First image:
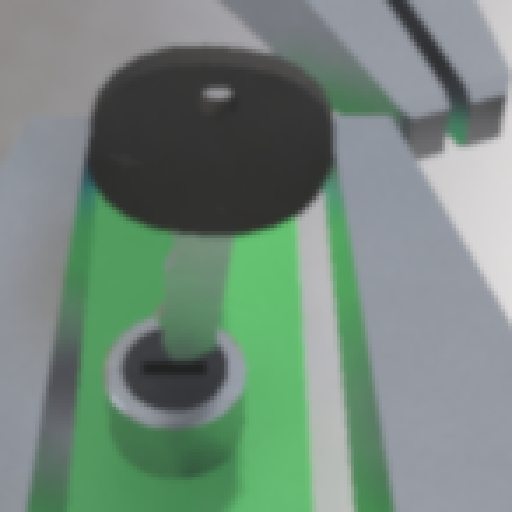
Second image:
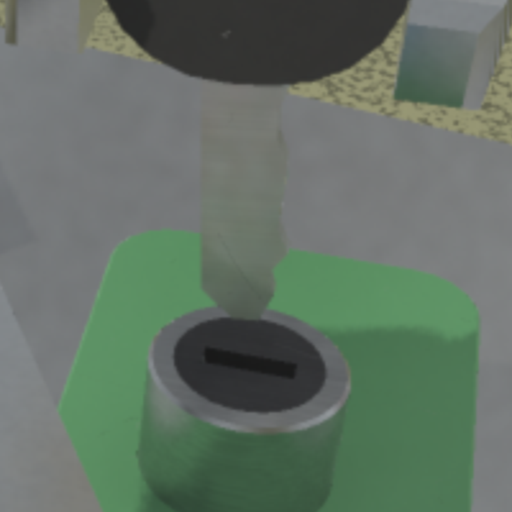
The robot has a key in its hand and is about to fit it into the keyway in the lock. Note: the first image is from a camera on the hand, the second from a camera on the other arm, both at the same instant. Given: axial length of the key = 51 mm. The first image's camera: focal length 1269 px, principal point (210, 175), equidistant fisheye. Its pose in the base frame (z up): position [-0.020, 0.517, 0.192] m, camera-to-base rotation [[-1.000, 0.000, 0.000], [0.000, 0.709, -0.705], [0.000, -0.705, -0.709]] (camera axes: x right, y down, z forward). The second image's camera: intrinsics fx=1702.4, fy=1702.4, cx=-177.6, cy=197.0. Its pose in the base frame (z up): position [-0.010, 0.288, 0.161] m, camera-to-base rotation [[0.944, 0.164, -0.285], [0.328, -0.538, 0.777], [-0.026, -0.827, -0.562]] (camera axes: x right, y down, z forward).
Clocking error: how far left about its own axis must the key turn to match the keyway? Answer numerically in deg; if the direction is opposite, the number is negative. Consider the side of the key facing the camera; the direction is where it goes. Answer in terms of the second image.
0

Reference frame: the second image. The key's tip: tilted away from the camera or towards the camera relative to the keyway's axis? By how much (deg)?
2 deg towards

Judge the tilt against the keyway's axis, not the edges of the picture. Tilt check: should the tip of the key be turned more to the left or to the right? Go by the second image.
left

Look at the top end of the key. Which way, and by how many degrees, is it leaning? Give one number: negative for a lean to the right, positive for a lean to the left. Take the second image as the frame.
+6°
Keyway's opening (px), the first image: (174, 368)
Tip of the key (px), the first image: (181, 353)
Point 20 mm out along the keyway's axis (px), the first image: (171, 269)
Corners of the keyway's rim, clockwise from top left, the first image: (142, 360), (207, 360), (207, 375), (141, 375)
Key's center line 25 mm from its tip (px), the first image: (199, 225)
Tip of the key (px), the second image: (246, 313)
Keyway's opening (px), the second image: (249, 363)
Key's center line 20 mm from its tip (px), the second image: (250, 127)
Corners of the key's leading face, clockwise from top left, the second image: (234, 306), (260, 309), (258, 320), (231, 318)
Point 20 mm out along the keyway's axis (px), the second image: (275, 187)
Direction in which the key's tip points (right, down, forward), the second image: [0.11, 0.85, 0.51]
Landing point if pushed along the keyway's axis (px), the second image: (240, 353)
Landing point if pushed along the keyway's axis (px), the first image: (182, 375)
